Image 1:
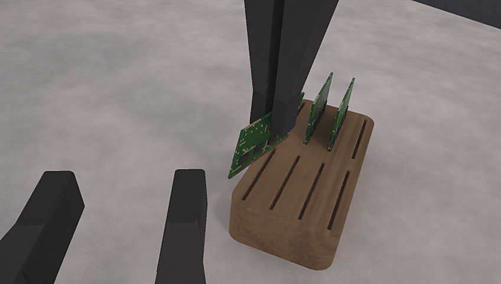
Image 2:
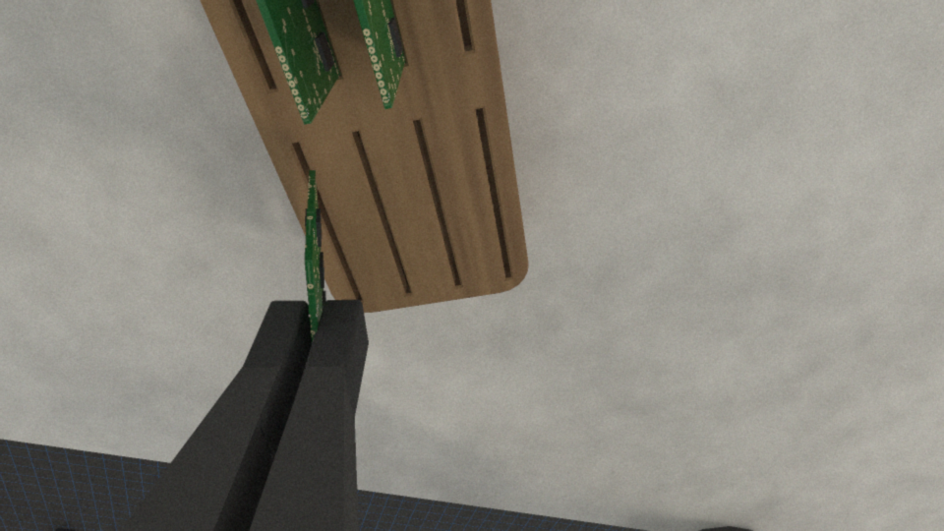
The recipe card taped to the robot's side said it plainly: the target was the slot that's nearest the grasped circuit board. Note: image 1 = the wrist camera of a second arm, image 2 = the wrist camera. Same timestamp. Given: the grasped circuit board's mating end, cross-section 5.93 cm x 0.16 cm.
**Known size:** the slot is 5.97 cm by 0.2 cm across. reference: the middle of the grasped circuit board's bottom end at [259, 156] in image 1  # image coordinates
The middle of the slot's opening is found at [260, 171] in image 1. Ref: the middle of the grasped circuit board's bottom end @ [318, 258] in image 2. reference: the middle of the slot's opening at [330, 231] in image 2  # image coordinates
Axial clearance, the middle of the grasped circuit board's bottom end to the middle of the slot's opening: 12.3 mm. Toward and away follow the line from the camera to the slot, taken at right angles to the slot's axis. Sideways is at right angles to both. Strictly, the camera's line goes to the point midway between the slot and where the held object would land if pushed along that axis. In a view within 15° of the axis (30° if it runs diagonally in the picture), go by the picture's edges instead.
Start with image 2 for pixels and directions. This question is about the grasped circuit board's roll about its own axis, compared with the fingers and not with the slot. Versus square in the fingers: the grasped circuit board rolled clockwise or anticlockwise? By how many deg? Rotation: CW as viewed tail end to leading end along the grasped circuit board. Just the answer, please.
7 degrees clockwise

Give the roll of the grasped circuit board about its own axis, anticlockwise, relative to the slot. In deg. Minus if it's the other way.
-17

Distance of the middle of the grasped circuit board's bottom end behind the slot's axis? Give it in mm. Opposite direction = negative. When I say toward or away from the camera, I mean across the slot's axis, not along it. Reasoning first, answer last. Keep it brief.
Image 2: leading end at [318, 258], slot at [330, 231]
Image 1: leading end at [259, 156], slot at [260, 171]
Let g be the gap along the axis, d the offset away from image 2's camera, and s the offset to the right in image 2
s ≈ -0.5 mm
In image 2 it looks 8.8 mm out along the axis: 0.58 g + 0.82 d = 8.8
In image 1 it looks 9.1 mm out along the axis: 0.78 g - 0.39 d - 0.48 s = 9.1
Solving: g = 12.4 mm, d = 2.0 mm
Answer: 2.0

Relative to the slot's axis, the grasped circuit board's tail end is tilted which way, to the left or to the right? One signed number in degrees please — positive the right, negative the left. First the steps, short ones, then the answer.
Leading end at [318, 258]
20 mm back along its center line: [317, 304]
If it were straight, that would be at [303, 302]
The difference has a component of 14.7 px to the right
At about 3.87 px/mm, that's 14.7 / 3.87 = 3.8 mm
Its tail end leans asin(3.8 / 20) = 11° that way, so its leading end points to the left
Answer: 11
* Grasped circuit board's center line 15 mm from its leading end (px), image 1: [265, 139]
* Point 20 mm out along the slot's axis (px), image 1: [264, 146]
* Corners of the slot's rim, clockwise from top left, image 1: [274, 147], [276, 148], [245, 199], [241, 198]
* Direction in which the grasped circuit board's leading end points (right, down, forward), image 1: [-0.22, 0.71, 0.67]
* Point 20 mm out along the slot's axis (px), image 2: [317, 269]
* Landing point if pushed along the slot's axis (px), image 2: [327, 235]
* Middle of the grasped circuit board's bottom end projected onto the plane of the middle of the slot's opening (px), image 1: [257, 171]

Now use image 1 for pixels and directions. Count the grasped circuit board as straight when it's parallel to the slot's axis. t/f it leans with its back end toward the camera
true

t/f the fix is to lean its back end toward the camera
false

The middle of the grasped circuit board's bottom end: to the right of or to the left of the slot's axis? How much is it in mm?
1.9 mm left

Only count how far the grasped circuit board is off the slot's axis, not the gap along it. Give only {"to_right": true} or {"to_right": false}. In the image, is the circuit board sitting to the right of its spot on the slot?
{"to_right": false}
